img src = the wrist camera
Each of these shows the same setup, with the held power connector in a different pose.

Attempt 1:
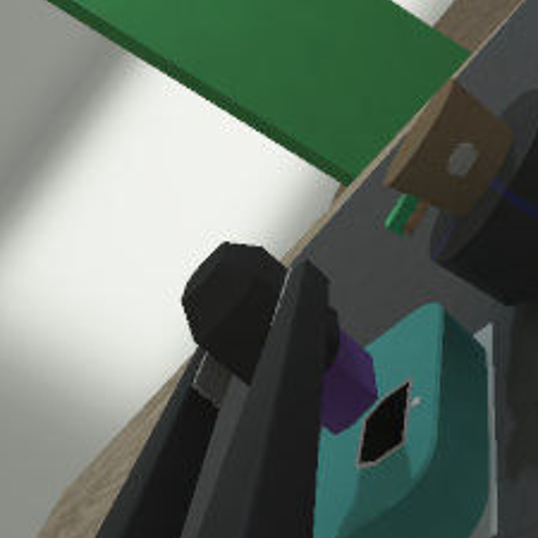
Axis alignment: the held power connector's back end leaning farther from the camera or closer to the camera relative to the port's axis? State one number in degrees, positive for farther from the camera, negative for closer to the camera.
2
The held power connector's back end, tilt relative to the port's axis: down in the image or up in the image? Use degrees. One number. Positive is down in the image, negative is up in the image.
2
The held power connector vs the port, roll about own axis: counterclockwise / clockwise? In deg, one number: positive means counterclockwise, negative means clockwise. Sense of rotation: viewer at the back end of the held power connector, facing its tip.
16
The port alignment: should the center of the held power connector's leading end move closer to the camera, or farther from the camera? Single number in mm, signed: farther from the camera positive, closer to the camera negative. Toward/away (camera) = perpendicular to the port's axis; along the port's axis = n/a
3
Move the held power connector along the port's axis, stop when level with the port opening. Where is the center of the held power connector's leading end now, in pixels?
(389, 429)

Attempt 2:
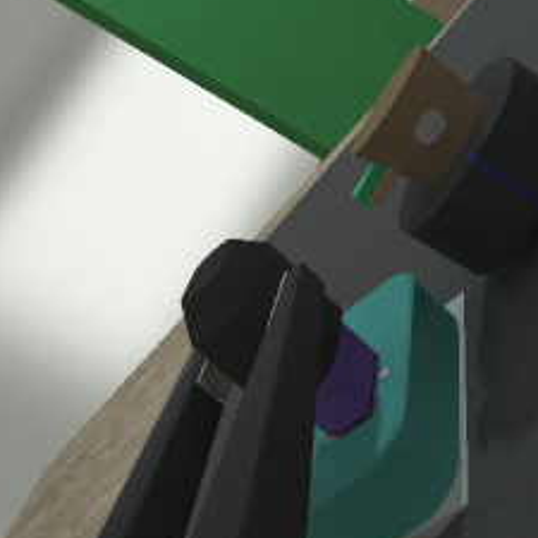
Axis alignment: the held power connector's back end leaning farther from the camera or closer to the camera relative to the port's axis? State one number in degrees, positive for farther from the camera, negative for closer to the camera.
0
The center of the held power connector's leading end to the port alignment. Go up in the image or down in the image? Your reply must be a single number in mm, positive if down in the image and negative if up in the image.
0
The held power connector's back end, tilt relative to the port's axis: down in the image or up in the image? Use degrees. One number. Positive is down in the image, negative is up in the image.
0
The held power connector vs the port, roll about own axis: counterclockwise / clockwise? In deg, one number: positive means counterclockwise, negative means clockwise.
0
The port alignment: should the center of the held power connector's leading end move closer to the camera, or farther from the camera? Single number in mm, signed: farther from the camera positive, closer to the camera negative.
0
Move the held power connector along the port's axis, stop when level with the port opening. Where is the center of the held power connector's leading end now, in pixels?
(352, 398)

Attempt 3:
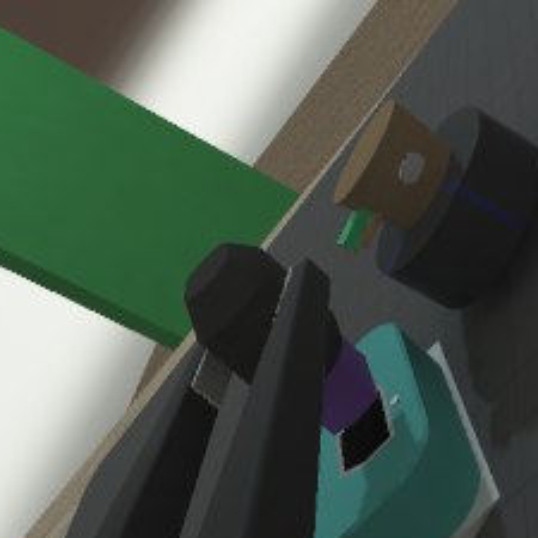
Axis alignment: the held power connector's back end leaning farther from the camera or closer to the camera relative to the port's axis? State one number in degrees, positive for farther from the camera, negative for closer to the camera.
0
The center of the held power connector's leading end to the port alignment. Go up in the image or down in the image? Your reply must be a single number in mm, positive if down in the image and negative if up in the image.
3
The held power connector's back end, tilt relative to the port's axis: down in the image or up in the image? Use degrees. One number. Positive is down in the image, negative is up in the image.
0
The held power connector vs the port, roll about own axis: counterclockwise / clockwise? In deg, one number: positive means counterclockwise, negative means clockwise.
4
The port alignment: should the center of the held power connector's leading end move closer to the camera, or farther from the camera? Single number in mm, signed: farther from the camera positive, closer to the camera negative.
4
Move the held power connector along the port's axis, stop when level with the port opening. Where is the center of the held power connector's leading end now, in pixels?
(382, 425)

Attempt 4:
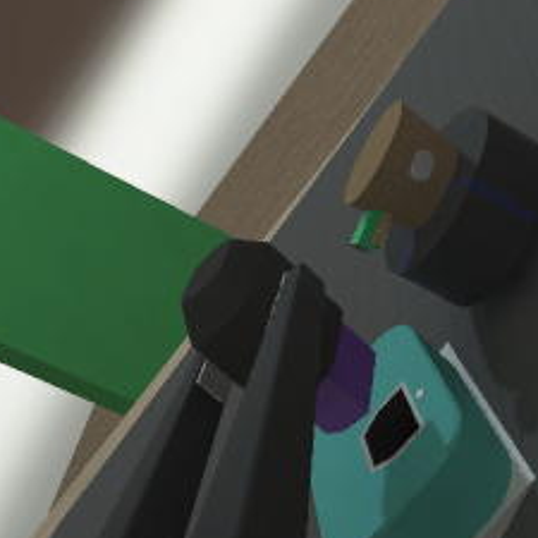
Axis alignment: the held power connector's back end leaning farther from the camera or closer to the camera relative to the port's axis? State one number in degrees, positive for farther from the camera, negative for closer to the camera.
0
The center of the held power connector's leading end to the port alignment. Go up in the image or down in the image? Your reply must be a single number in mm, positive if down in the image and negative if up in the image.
0
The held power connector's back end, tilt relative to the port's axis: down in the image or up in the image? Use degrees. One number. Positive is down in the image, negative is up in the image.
0
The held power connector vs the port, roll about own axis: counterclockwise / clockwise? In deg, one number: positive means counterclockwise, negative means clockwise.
-22
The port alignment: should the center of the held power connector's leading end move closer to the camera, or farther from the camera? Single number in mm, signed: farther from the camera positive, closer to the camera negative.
2
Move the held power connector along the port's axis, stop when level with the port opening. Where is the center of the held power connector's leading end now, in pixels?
(392, 432)
